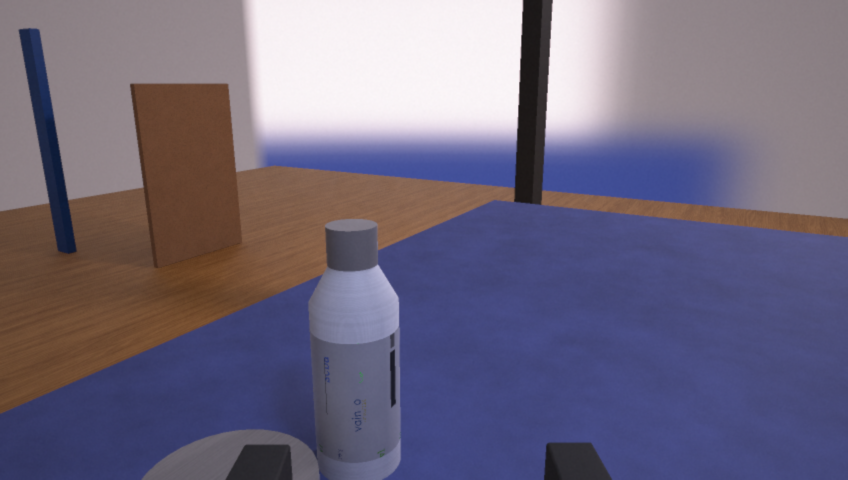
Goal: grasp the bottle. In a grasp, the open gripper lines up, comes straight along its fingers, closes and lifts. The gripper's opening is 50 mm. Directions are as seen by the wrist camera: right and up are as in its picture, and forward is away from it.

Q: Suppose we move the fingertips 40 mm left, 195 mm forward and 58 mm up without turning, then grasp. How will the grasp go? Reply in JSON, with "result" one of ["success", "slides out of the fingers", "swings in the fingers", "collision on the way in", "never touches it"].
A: {"result": "success"}

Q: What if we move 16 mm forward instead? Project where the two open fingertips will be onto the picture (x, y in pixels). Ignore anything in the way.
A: (308, 446) and (529, 445)

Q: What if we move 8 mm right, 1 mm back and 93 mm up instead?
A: (331, 3) and (585, 4)

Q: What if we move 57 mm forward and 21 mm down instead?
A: (336, 467) and (503, 466)
